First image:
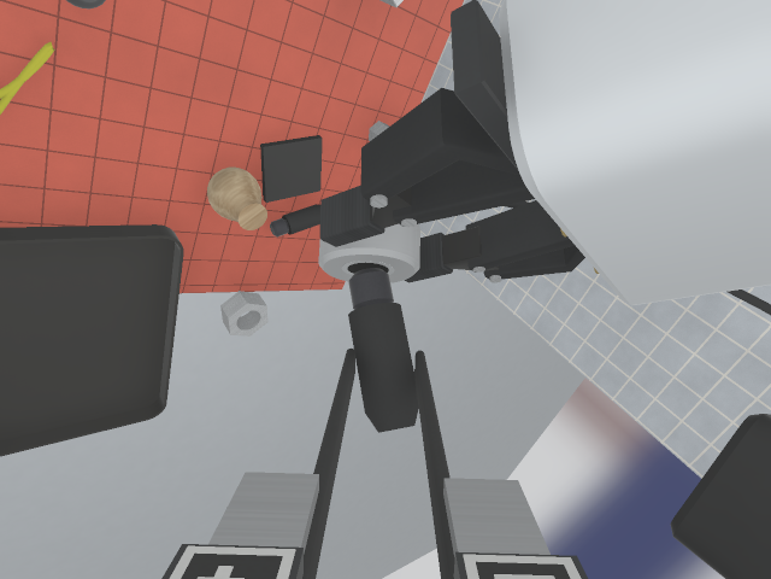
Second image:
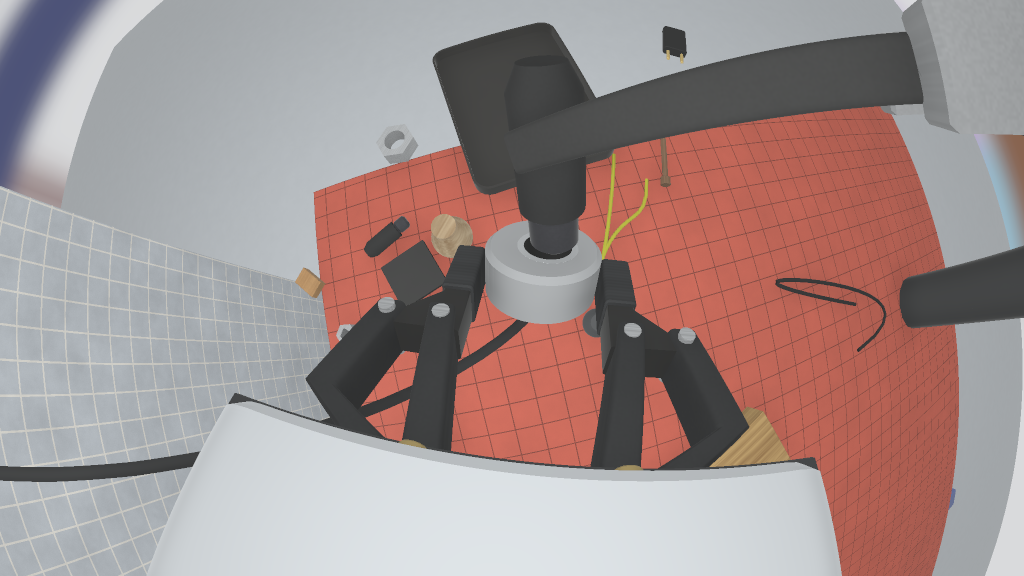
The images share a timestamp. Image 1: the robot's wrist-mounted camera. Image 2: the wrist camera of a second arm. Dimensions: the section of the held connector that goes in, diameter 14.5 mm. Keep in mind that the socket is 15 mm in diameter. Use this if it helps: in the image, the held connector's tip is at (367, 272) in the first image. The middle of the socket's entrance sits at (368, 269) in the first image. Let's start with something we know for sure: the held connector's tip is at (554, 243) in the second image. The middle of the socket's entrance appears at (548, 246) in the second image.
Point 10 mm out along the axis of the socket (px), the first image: (367, 296)
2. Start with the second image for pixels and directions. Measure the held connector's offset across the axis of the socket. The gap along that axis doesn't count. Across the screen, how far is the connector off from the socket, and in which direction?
1.9 mm to the right
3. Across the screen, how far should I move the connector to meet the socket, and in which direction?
1.9 mm to the left
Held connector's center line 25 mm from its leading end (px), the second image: (550, 170)
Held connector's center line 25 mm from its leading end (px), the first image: (380, 341)
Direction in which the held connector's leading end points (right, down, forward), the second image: [0.12, 0.69, 0.71]
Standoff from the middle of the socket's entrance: 2.1 mm
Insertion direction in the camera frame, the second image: [-0.03, 0.80, 0.60]
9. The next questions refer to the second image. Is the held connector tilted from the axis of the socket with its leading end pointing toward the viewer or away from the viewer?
Away
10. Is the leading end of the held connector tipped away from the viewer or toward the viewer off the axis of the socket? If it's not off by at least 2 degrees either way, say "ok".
Away
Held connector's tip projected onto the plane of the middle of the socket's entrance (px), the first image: (367, 267)
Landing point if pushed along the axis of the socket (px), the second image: (553, 248)
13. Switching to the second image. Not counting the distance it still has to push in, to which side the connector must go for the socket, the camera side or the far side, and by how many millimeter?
To the far side, 1.3 mm.
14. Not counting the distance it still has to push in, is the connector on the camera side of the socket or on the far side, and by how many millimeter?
On the camera side, 1.3 mm.
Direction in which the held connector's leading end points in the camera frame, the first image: [-0.18, -0.95, 0.26]
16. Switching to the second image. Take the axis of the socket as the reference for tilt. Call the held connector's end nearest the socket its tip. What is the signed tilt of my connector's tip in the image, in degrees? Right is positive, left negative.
7°
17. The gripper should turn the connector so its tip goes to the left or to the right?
So the tip goes to the left.
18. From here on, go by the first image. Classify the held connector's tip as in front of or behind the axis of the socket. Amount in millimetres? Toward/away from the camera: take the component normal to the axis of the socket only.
In front, 2.3 mm
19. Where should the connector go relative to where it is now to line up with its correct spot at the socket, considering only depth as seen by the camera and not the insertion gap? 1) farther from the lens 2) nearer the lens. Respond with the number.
1
